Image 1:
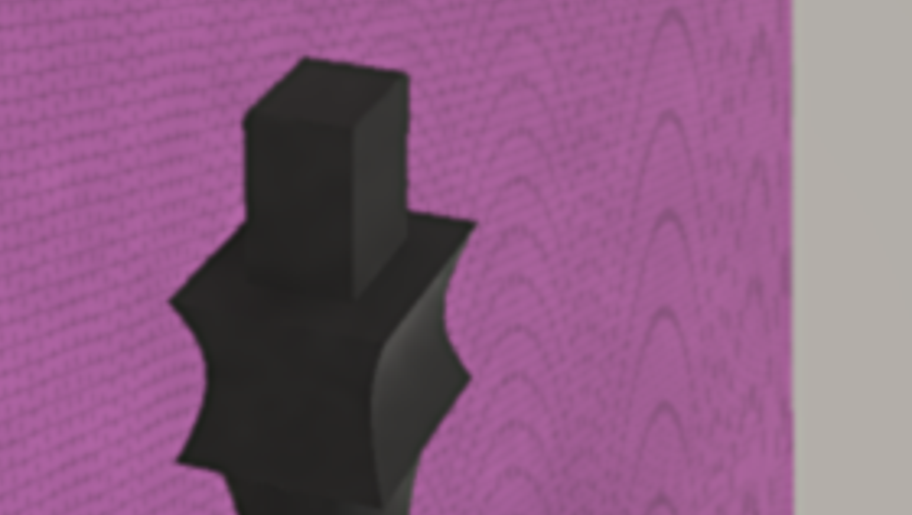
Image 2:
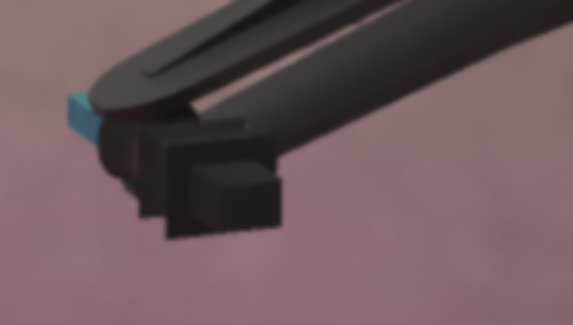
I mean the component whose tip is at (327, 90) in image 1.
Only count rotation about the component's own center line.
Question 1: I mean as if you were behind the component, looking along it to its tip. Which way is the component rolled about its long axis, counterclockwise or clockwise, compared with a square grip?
Counterclockwise

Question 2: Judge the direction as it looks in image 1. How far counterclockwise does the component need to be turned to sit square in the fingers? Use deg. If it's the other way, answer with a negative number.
+22
